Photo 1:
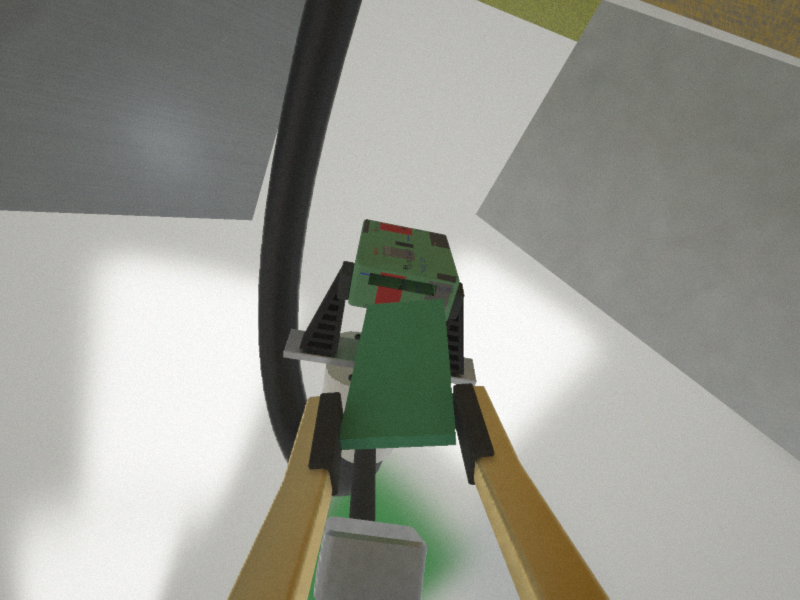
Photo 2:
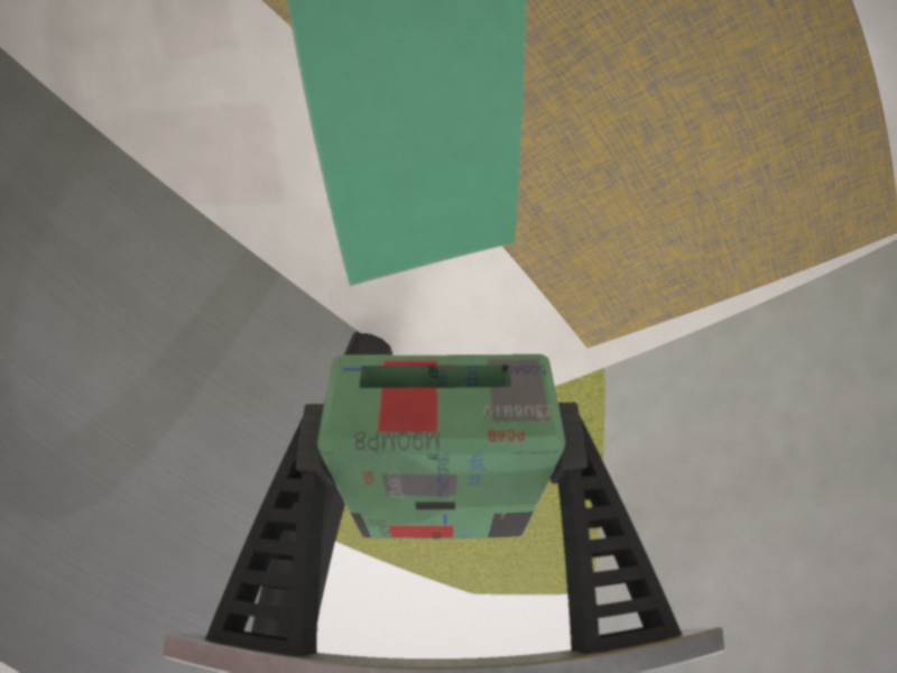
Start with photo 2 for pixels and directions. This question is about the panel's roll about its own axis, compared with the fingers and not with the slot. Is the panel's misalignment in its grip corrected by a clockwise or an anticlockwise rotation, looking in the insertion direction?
Clockwise
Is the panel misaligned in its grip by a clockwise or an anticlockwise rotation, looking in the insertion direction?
Anticlockwise
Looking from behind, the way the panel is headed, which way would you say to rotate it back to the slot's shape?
Clockwise.
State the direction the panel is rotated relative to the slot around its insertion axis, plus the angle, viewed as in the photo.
counterclockwise, 19°
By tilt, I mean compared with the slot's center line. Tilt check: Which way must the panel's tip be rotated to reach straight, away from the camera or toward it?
The tip must be rotated 2° toward the camera.
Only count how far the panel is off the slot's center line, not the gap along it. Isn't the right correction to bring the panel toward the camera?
Yes
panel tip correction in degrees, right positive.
-3
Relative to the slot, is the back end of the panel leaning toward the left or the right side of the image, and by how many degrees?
Toward the left side, 3 degrees
